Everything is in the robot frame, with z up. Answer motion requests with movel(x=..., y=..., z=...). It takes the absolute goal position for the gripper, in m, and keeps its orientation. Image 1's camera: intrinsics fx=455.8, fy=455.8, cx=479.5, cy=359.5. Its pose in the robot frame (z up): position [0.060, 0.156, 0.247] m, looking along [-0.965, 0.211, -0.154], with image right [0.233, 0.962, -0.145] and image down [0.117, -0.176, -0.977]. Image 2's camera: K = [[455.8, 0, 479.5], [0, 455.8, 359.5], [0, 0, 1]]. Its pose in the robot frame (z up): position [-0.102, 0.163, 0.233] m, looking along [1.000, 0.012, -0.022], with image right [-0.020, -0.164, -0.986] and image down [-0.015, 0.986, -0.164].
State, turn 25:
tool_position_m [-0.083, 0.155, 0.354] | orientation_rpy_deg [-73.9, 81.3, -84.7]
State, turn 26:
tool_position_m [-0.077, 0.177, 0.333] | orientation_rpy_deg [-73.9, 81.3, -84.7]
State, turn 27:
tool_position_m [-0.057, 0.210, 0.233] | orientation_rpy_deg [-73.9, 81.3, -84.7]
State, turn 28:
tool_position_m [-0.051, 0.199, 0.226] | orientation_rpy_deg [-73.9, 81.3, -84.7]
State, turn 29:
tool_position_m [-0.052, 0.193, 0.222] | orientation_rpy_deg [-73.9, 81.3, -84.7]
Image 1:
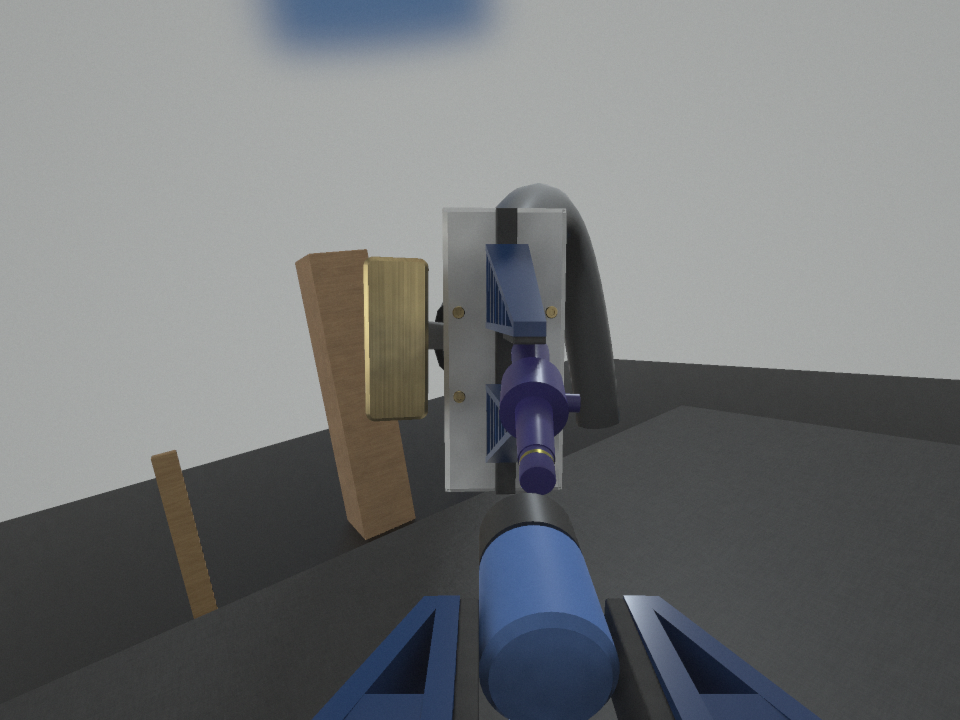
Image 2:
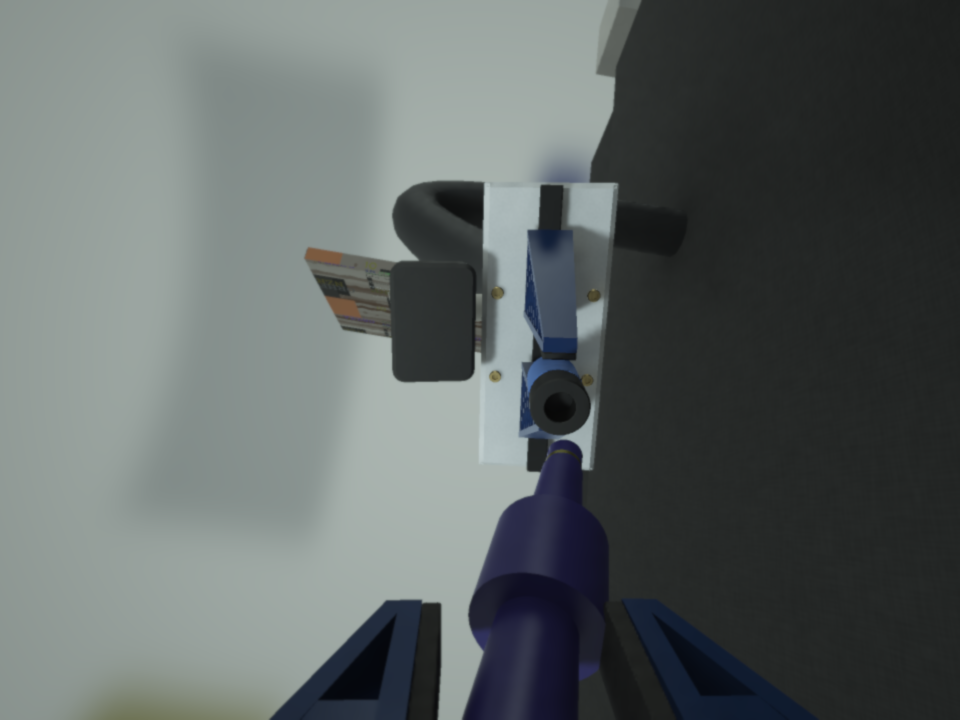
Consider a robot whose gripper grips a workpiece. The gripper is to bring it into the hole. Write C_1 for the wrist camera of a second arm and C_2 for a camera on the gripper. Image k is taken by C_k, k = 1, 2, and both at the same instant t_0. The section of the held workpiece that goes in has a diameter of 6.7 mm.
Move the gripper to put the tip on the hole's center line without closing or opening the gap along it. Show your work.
Now at [-0.052, 0.193, 0.222]
Move by [-0.001, -0.004, 0.000]
x: -0.052 - 0.001 = -0.053
y: 0.193 - 0.004 = 0.189
z: 0.222 + 0.000 = 0.222
So: movel(x=-0.053, y=0.189, z=0.222)
